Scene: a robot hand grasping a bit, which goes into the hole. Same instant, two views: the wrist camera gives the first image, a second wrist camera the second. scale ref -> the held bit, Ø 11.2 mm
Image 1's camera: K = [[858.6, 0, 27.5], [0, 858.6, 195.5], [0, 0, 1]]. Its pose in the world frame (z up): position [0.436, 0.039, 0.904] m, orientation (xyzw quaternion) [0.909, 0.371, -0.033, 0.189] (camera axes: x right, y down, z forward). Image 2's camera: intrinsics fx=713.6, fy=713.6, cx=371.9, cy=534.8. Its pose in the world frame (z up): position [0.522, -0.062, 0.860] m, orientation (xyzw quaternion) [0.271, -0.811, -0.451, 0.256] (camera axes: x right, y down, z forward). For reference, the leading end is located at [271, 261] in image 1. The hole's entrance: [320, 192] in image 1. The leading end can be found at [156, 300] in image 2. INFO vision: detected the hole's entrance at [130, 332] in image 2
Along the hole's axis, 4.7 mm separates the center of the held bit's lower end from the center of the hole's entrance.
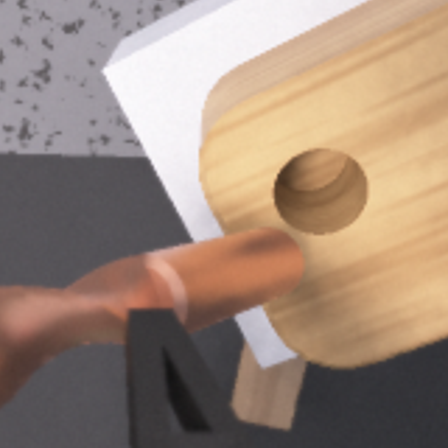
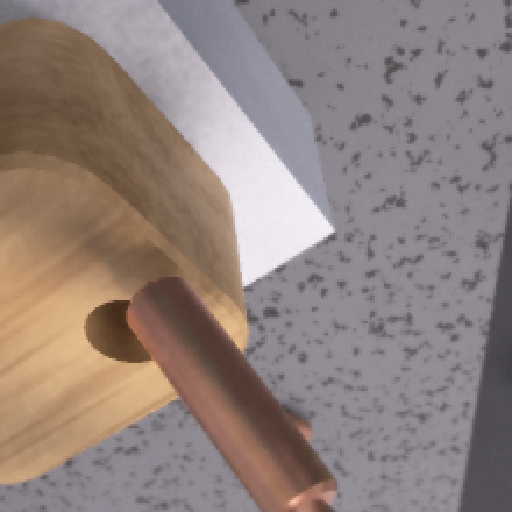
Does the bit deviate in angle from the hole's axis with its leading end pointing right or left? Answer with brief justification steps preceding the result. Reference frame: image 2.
Leading end at [156, 300]
30 mm back along its center line: [267, 452]
If it were straight, that would be at [163, 464]
The difference has a component of 107.0 px right
At about 7.43 px/mm, that's 107.0 / 7.43 = 14.4 mm
Its rear end leans asin(14.4 / 30) = 29° that way, so its leading end points left
Answer: Left
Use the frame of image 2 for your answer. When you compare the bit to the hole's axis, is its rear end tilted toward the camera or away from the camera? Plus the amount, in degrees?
Away, 6 deg
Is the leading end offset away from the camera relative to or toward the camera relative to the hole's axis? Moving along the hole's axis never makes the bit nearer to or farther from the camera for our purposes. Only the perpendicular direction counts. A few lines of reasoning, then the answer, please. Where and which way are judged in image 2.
Image 2: leading end at [156, 300], hole at [130, 332]
Image 1: leading end at [271, 261], hole at [320, 192]
Let g be the gap along the axis, d the offset away from image 2's camera, and s the offset to the right in image 2
s ≈ 4.1 mm
In image 2 it looks -5.0 mm out along the axis: 0.71 g + 0.7 d - 0.02 s = -5.0
In image 1 it looks 8.0 mm out along the axis: 0.33 g - 0.74 d - 0.58 s = 8.0
Solving: g = 4.8 mm, d = -11.9 mm
Answer: Toward
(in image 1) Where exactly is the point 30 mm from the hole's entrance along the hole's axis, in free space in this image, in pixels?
[348, 268]
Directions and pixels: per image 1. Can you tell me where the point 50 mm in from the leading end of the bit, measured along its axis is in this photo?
[98, 315]
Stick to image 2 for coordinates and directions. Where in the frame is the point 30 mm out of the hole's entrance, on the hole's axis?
[133, 484]
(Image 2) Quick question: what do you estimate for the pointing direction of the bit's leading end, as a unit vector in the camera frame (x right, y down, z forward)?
[-0.59, -0.79, 0.19]
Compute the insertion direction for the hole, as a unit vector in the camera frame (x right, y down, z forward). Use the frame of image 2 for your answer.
[-0.17, -0.87, 0.46]
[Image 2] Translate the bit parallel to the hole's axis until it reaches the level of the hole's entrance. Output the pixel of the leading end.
[155, 278]
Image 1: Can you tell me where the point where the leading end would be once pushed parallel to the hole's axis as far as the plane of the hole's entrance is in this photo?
[269, 250]
